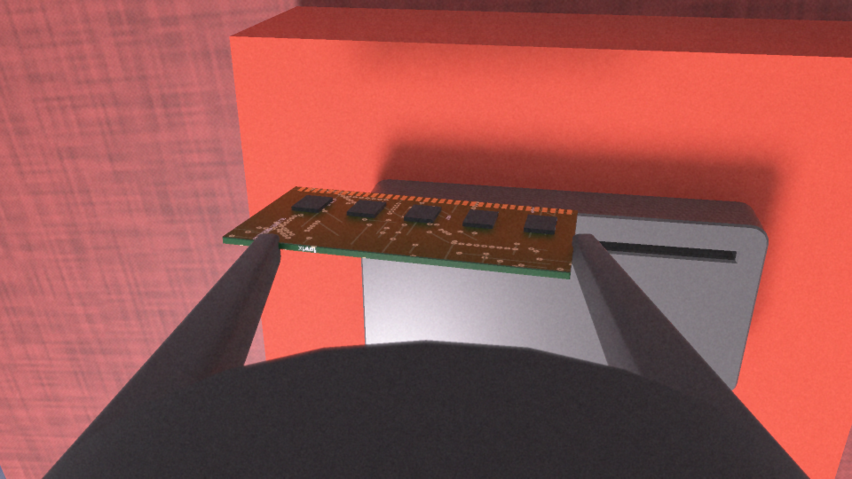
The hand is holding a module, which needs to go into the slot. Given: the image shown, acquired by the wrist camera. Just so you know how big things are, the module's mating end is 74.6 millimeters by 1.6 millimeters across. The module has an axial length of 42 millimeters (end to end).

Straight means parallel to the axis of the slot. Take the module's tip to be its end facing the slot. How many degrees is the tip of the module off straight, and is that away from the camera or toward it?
5°, away from the camera

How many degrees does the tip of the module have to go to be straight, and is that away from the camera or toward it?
5°, toward the camera

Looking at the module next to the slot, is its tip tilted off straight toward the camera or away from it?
Its tip is tilted off away from the camera.

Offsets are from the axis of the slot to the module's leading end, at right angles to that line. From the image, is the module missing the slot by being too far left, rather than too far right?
Yes

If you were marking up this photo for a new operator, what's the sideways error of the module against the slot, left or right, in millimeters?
Left, 44.9 mm

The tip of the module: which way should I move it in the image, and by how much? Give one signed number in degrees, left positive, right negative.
3°

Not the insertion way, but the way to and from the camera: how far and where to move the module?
13.2 mm farther from the camera

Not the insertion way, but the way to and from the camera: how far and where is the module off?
13.2 mm too close to the camera

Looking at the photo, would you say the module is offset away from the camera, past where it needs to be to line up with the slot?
No
